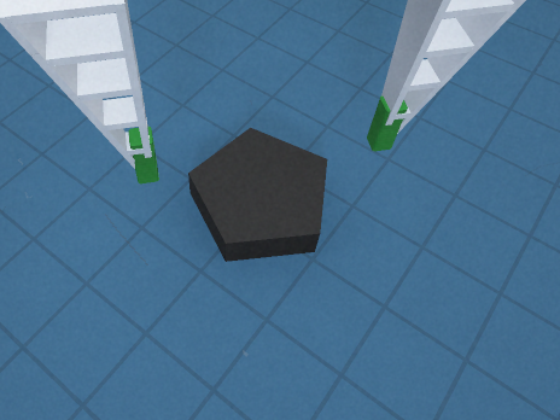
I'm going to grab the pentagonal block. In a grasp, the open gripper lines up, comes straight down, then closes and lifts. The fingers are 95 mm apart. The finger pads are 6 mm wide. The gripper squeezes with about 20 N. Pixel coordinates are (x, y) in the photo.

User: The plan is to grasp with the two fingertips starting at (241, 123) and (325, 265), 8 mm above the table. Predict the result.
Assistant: It's held firmly, and lifts cleanly.
